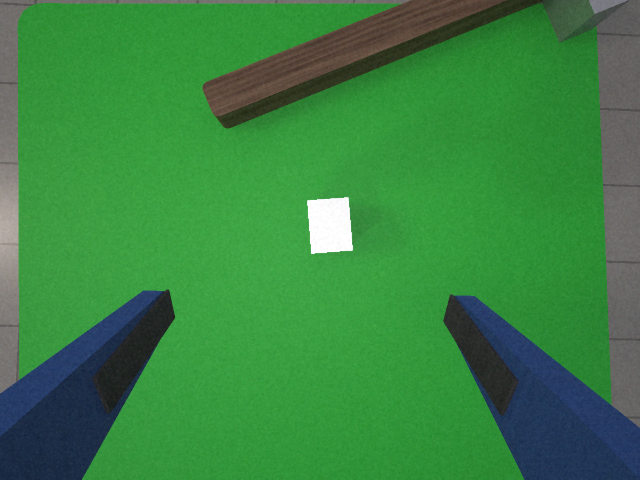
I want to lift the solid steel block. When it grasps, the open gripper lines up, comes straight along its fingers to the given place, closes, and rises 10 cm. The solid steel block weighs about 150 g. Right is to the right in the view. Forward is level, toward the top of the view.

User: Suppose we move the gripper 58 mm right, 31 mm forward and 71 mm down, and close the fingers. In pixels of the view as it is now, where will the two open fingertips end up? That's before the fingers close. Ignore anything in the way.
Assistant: [330, 226] and [485, 230]

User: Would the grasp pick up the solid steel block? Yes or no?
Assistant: No
